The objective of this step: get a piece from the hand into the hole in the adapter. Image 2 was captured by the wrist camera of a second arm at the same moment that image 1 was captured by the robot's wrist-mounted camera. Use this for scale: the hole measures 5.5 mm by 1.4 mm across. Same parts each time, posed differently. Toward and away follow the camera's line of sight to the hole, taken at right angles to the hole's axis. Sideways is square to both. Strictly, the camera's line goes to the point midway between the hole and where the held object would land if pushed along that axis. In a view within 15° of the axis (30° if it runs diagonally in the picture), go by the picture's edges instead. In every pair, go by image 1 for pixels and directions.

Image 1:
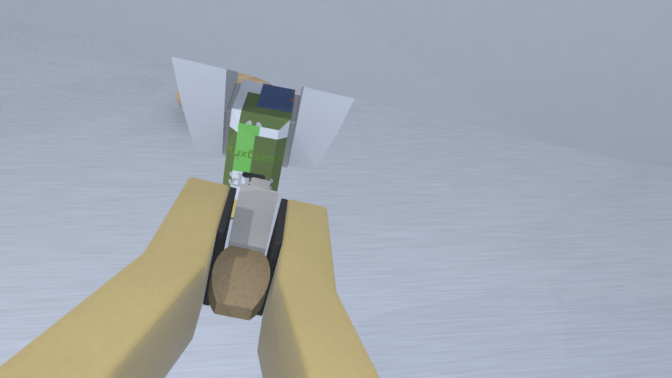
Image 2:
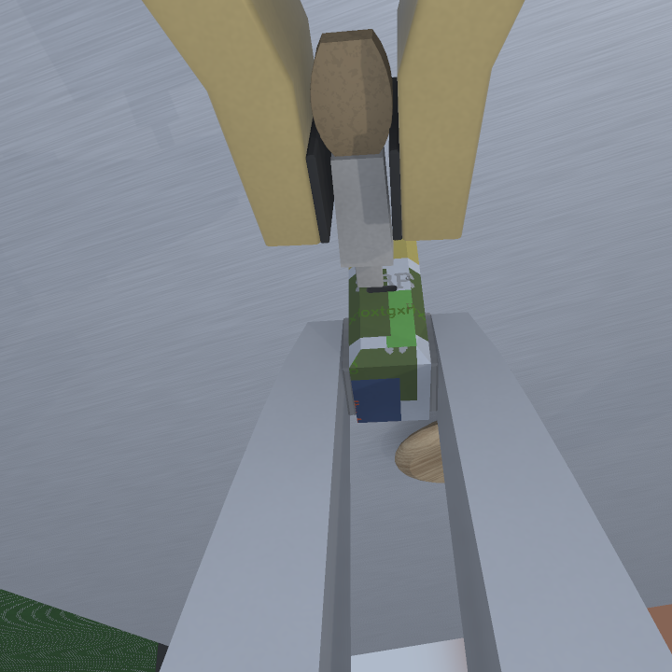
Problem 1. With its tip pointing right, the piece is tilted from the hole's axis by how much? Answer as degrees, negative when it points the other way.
0
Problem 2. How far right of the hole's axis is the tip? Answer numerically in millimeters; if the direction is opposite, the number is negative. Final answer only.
2.1
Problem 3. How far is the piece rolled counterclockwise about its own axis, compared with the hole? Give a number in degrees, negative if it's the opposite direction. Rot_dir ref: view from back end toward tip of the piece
-3
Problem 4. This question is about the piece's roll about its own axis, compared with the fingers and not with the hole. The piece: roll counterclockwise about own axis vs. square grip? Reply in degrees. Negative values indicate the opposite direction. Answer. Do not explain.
0
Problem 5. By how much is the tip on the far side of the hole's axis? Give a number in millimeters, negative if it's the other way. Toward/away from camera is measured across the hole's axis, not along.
0.0
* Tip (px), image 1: (261, 180)
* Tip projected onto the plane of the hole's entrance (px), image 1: (261, 178)
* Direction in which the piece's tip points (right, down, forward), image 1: [0.01, -0.53, 0.85]

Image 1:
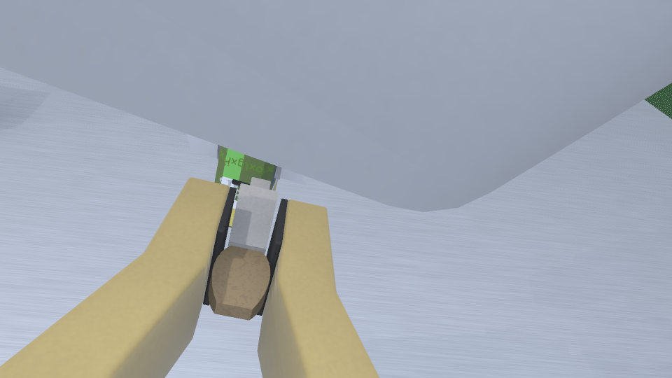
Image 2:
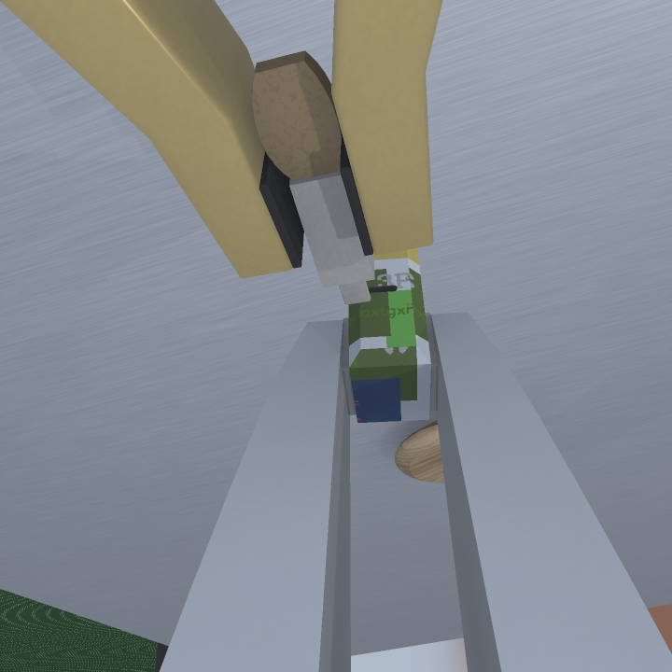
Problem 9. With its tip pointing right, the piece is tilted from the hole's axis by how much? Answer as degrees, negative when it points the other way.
-8
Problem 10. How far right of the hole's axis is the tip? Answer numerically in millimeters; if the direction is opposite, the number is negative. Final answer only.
3.6
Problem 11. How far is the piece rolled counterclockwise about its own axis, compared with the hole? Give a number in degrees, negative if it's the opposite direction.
0
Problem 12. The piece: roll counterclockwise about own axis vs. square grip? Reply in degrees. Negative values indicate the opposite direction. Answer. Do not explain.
0
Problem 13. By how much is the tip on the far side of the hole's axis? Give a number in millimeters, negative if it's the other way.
-4.1
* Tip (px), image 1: (261, 180)
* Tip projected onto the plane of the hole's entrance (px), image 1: (261, 179)
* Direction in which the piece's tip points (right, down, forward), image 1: [0.01, -0.53, 0.85]

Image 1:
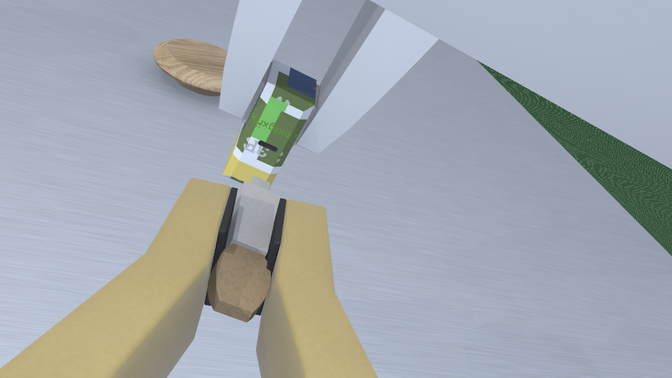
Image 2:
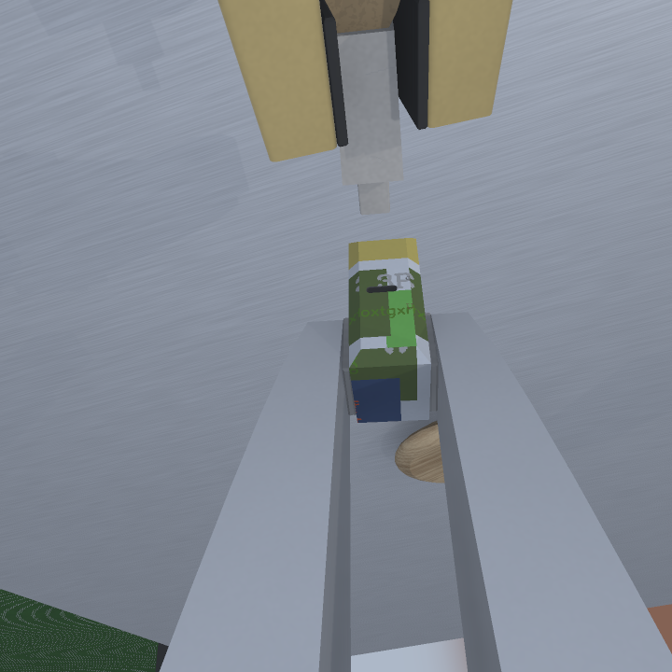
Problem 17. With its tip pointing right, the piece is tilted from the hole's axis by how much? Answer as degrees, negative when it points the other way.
0
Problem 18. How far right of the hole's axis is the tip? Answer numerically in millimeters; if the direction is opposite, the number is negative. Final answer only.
0.2
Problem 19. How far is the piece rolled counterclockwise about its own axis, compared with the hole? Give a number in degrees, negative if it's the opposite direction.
0
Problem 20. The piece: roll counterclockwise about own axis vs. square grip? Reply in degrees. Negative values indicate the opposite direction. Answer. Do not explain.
-13
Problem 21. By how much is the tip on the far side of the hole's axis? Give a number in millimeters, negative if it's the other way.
0.1
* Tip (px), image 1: (261, 180)
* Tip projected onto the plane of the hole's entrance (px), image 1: (268, 146)
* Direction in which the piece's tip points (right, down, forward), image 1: [0.01, -0.53, 0.85]

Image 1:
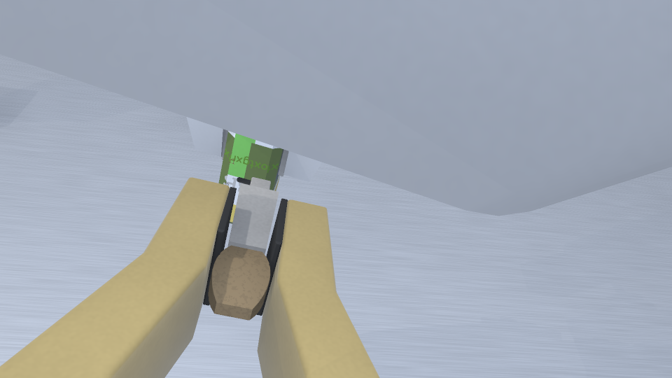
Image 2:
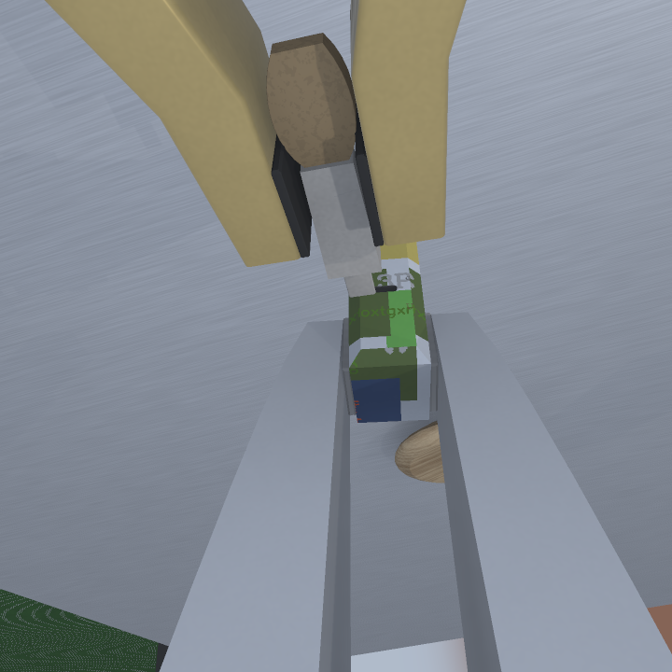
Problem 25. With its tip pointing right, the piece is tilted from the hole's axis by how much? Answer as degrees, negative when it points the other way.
-6
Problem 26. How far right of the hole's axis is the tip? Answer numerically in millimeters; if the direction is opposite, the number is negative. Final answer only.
2.9
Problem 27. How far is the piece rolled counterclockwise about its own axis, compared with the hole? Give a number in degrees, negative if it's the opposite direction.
0
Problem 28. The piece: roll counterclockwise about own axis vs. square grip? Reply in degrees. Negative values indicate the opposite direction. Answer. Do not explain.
0
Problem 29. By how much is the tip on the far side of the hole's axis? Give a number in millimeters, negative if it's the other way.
-3.7
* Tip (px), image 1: (261, 180)
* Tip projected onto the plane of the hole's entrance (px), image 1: (263, 175)
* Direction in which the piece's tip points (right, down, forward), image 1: [0.01, -0.53, 0.85]
